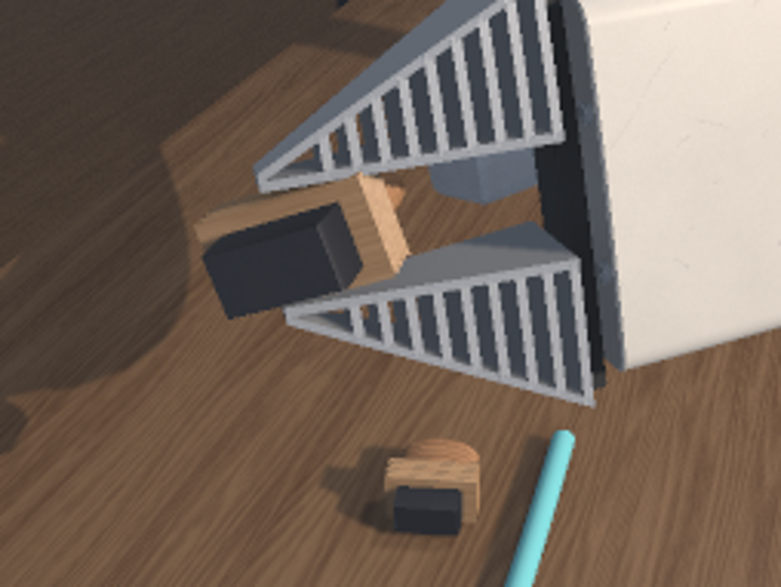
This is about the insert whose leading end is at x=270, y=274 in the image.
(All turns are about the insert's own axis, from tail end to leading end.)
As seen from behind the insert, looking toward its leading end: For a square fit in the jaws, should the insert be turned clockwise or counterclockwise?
Counterclockwise
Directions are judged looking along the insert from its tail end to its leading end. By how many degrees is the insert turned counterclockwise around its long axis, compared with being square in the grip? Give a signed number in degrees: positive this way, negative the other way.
-11
